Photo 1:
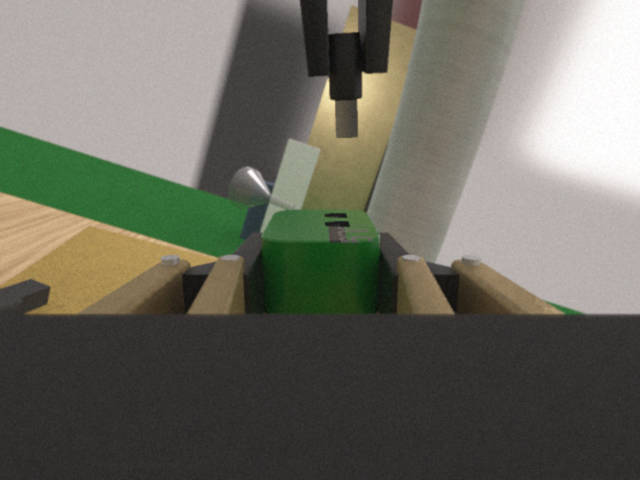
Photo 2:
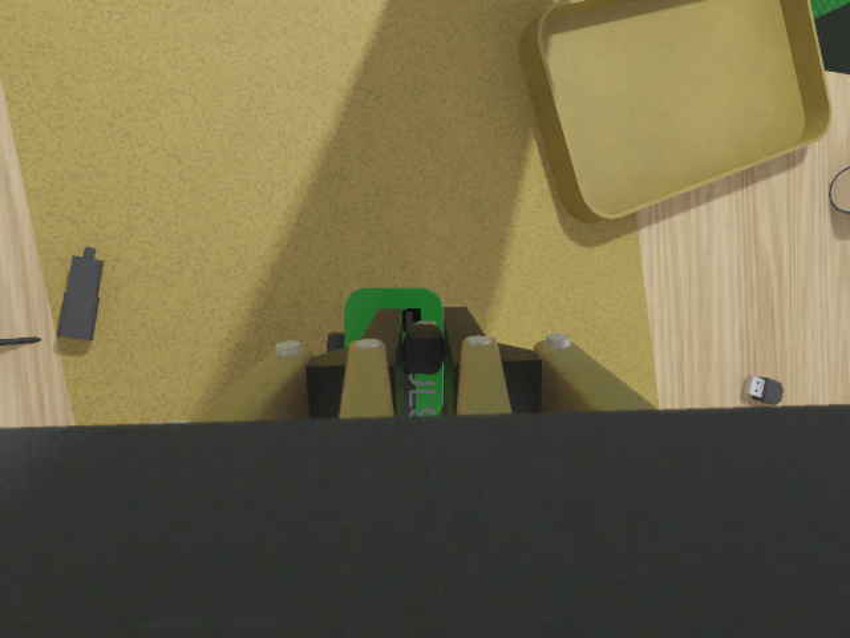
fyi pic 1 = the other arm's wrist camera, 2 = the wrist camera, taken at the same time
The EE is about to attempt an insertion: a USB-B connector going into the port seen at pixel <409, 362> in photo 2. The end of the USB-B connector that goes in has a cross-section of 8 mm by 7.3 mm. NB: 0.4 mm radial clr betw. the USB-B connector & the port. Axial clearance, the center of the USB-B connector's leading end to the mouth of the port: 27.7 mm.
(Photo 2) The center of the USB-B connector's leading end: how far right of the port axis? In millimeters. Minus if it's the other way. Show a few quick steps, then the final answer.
Leading end at (423, 333), port at (409, 362)
Gap along the axis ≈ 27.7 mm
Pushed straight in, it lands at (419, 328)
Its miss has a component of 9.6 px right
Scale that way ≈ 2.81 px/mm
Offset = 9.6 / 2.81 = 3.4 mm
Answer: 3.4
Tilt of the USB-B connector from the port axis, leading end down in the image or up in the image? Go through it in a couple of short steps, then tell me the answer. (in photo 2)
Leading end at (423, 333)
30 mm back along its center line: (423, 355)
If it were straight, that would be at (429, 341)
The difference has a component of 14.5 px down in the image
At about 3.94 px/mm, that's 14.5 / 3.94 = 3.7 mm
Its tail end leans asin(3.7 / 30) = 7° that way, so its leading end points up in the image
Answer: up
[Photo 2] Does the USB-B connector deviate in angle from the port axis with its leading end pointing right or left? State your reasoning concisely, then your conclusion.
Leading end at (423, 333)
30 mm back along its center line: (423, 355)
If it were straight, that would be at (429, 341)
The difference has a component of 5.7 px left
At about 3.94 px/mm, that's 5.7 / 3.94 = 1.4 mm
Its tail end leans asin(1.4 / 30) = 3° that way, so its leading end points right
Answer: right
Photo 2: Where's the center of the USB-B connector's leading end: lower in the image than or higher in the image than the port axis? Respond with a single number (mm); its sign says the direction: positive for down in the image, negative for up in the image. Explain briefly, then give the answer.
Leading end at (423, 333), port at (409, 362)
Gap along the axis ≈ 27.7 mm
Pushed straight in, it lands at (419, 328)
Its miss has a component of 33.6 px up in the image
Scale that way ≈ 2.81 px/mm
Offset = 33.6 / 2.81 = 12.0 mm
Answer: -12.0
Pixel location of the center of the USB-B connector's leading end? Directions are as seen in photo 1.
(346, 136)
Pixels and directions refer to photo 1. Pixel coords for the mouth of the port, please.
(337, 224)
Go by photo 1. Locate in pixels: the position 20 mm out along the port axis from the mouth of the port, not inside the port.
(337, 162)
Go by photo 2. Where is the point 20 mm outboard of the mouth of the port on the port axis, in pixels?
(411, 369)
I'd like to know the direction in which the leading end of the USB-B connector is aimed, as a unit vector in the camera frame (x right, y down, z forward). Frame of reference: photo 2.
[-0.01, -0.17, 0.99]
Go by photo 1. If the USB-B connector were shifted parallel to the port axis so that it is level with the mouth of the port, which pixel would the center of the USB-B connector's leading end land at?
(345, 216)
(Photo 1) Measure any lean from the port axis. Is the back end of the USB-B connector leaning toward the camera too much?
Yes
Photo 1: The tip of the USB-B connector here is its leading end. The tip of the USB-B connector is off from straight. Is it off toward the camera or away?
away
